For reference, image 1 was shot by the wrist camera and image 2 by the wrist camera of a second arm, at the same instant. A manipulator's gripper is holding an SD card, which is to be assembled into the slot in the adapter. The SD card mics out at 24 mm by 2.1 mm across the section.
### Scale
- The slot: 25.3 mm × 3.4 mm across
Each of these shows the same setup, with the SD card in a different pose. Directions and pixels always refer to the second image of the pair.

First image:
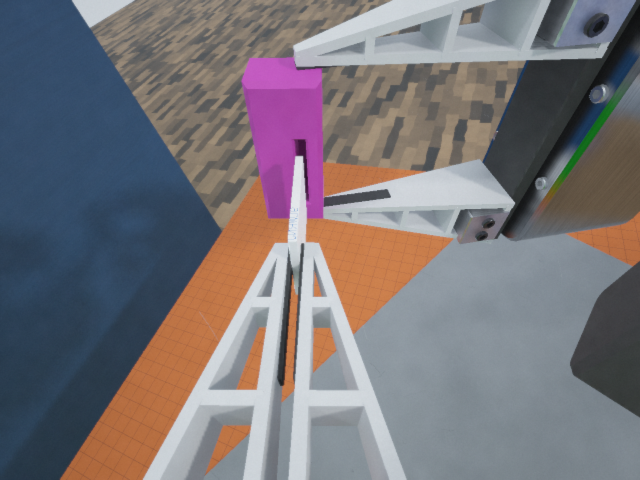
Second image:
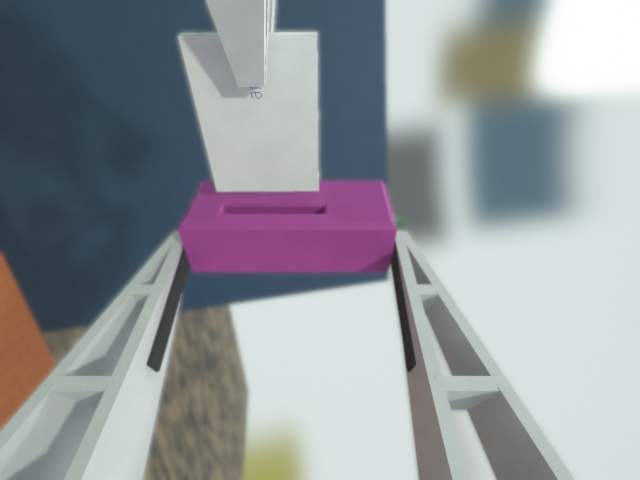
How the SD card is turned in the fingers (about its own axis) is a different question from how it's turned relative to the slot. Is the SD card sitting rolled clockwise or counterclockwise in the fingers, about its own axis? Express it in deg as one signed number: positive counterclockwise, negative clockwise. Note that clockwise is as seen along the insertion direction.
0
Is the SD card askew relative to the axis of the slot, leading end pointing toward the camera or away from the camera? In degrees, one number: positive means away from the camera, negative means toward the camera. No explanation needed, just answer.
0
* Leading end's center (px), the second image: x=268, y=189
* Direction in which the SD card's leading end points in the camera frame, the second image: [0.00, 0.75, 0.66]

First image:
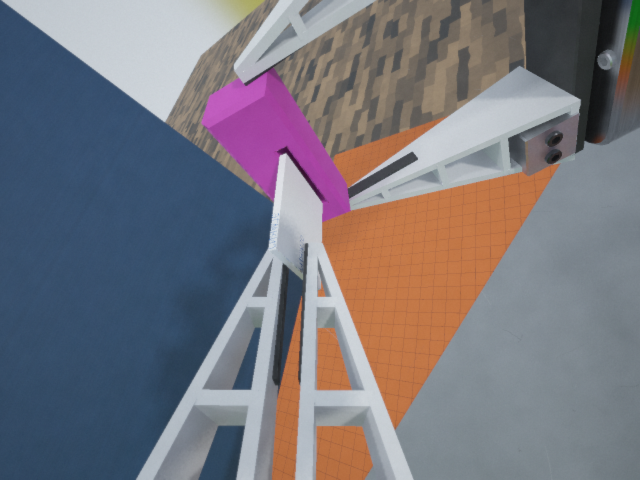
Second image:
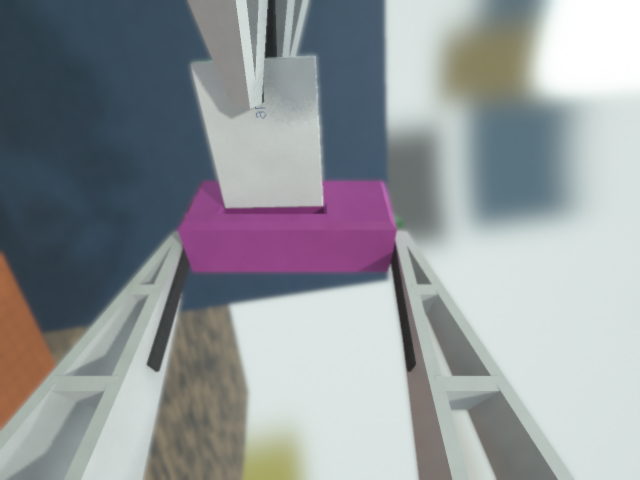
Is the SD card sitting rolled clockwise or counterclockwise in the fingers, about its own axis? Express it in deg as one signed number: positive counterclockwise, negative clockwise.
25
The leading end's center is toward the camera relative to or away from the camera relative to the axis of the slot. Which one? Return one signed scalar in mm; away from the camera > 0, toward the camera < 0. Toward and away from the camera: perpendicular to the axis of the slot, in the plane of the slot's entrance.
0.0
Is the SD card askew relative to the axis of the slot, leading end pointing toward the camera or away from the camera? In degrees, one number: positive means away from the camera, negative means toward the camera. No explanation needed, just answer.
-7
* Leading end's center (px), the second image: x=274, y=205
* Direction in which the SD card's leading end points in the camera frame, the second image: [0.05, 0.81, 0.58]

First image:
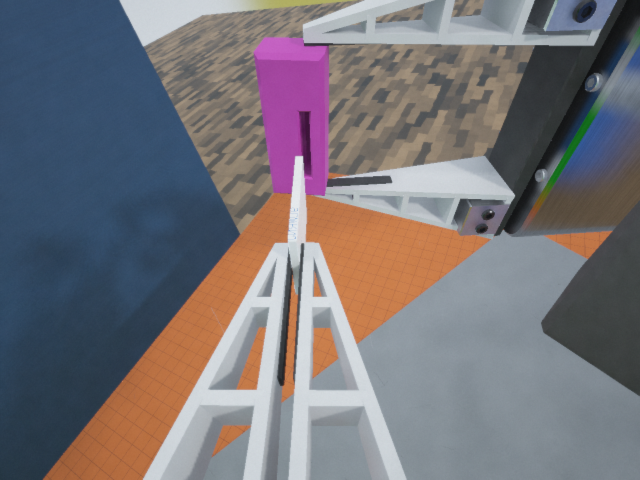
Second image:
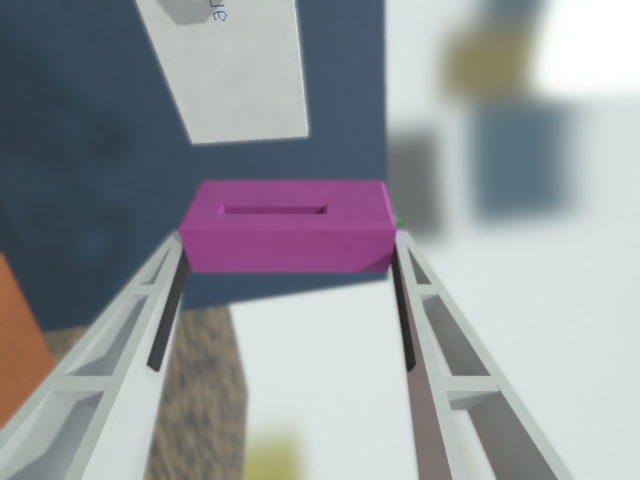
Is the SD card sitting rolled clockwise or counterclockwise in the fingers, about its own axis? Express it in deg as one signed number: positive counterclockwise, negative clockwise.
0
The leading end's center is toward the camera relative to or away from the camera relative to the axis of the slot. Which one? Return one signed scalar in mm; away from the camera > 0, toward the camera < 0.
-0.8
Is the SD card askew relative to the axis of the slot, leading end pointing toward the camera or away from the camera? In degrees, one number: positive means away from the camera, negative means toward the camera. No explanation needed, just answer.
5
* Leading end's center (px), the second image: x=250, y=138
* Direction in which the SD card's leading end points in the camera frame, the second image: [0.07, 0.68, 0.73]
